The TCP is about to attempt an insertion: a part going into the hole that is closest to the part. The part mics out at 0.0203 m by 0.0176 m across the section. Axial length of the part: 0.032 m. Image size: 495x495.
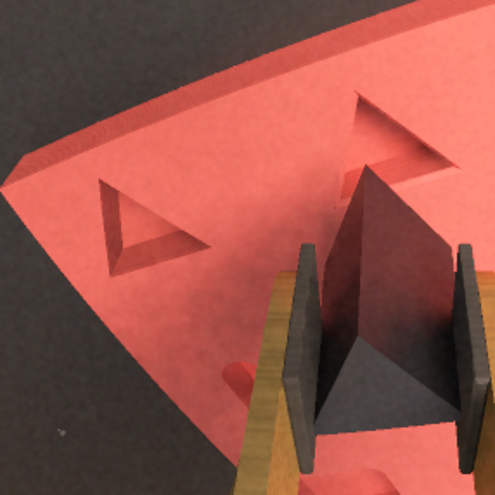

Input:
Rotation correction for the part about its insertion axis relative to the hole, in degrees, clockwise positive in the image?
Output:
-10

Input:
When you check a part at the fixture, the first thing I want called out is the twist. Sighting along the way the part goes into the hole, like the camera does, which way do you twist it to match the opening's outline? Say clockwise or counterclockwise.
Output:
counterclockwise

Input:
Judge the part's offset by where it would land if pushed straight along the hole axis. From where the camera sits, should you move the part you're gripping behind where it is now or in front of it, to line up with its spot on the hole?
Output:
In front

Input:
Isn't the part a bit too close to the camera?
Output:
No
